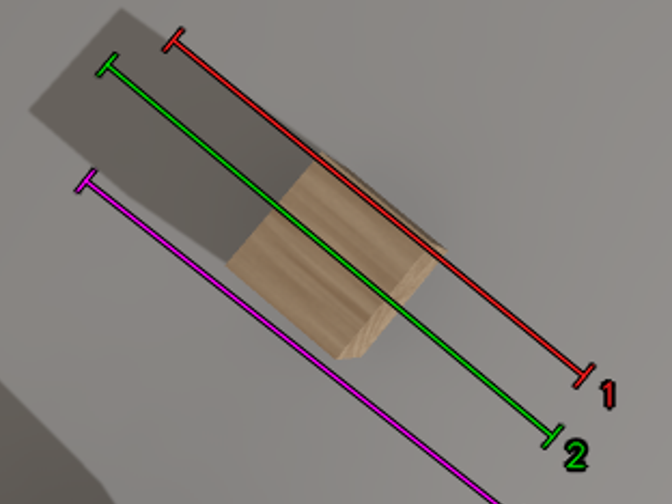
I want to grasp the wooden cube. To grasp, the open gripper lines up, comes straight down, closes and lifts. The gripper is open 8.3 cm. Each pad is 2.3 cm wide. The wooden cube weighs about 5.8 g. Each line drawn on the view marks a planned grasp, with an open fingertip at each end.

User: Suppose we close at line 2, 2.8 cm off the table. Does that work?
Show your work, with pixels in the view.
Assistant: Open fingertips: (107, 64) and (552, 436)
Way in: clear.
Between the pads: nothing. They close 0.7 cm short of it.
Answer: No
